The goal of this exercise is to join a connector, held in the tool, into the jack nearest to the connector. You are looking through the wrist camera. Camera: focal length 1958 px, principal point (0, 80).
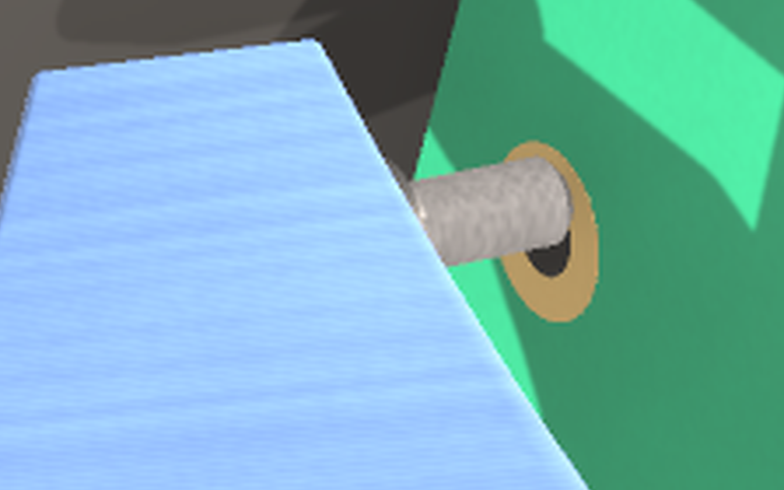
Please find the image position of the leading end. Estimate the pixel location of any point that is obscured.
(556, 198)
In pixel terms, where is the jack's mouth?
(544, 231)
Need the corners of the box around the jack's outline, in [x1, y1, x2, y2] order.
[518, 186, 571, 277]
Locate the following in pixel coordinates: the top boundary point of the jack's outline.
(535, 186)
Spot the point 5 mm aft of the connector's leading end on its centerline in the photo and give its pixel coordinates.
(482, 213)
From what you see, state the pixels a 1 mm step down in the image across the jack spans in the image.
15.9
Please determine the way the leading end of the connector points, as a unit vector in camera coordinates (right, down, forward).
[0.96, -0.17, 0.23]
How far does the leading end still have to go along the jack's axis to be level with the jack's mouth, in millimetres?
1.2 mm
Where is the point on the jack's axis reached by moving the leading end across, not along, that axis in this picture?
(528, 234)
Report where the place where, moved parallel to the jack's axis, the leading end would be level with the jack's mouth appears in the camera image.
(572, 195)
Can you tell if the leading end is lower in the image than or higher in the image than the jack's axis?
higher
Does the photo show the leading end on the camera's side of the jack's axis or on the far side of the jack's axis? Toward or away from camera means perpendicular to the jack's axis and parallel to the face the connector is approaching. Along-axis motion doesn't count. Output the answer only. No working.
camera's side
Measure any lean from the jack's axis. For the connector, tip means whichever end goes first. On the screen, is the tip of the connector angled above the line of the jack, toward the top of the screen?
Yes
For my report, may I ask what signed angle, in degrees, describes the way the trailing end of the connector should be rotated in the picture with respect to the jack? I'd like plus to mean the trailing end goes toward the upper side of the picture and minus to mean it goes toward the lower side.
+2°
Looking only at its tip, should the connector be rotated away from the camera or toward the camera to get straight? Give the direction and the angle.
Away from the camera, 4°
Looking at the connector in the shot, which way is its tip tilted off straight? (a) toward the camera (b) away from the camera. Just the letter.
a
